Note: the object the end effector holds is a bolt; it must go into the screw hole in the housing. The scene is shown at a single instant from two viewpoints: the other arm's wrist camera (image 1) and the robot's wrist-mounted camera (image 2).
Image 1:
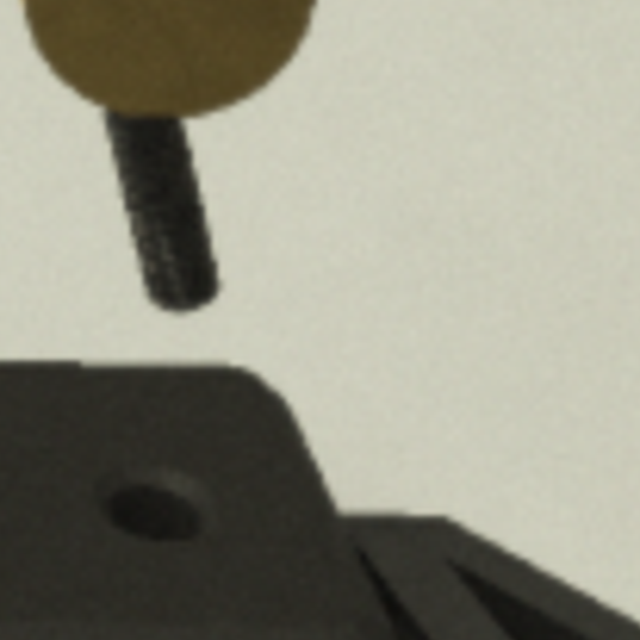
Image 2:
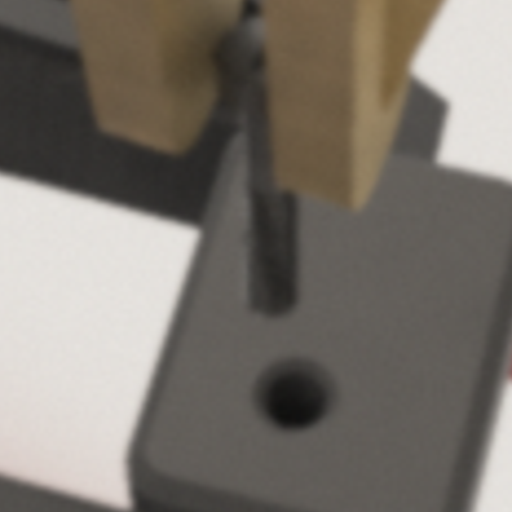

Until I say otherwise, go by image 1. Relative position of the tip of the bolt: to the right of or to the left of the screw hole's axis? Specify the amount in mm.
0 mm
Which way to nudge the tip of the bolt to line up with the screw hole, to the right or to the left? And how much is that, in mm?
0 mm
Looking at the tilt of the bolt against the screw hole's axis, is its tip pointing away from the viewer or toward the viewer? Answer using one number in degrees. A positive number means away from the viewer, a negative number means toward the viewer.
10
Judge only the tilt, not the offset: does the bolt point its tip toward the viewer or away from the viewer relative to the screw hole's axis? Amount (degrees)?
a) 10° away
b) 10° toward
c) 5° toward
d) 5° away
a
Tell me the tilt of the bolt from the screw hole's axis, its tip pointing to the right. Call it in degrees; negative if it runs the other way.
15
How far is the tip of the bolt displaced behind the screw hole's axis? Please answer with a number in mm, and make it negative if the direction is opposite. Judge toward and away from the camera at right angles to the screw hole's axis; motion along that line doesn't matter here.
-1
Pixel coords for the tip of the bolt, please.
(183, 290)
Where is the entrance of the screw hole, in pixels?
(155, 502)
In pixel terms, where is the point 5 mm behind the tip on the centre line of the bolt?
(160, 191)
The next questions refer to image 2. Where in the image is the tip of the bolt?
(272, 301)
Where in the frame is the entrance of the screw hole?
(295, 396)
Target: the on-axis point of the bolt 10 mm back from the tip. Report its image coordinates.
(269, 168)
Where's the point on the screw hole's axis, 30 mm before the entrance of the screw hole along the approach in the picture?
(297, 136)
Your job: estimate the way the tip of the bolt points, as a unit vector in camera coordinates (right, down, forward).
[0.02, 0.77, 0.63]
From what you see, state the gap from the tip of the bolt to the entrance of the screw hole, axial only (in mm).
11
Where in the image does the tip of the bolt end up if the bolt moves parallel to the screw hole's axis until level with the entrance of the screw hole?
(273, 388)
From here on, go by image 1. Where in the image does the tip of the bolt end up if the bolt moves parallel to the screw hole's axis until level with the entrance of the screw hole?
(158, 523)
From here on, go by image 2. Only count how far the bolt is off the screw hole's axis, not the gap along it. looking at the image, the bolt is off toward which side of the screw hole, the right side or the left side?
the left side
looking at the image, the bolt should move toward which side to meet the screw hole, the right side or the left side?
the right side
